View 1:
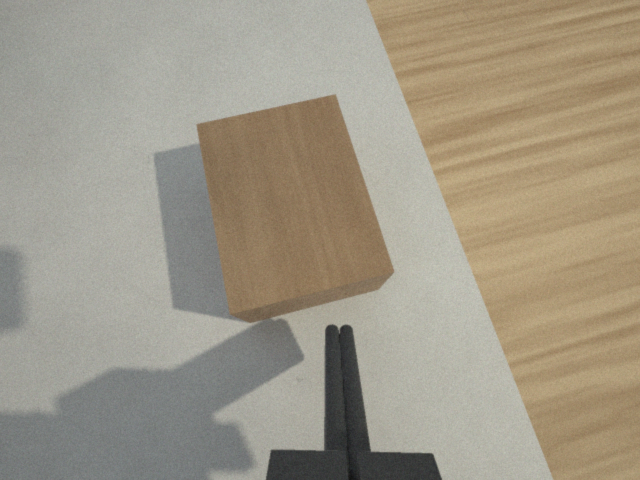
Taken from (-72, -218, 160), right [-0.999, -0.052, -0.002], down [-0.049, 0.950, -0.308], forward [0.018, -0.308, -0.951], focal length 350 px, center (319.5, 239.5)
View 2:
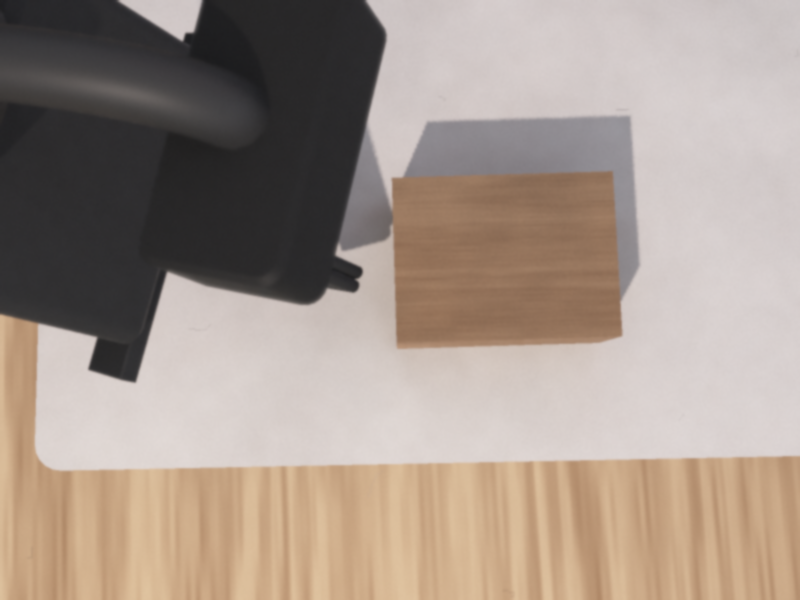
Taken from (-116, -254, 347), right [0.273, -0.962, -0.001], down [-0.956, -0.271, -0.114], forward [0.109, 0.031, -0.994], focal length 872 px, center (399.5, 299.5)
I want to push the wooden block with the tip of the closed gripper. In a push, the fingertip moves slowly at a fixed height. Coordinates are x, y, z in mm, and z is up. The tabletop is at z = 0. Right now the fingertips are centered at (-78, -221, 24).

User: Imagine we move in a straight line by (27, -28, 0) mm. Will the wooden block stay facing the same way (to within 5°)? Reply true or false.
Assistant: false
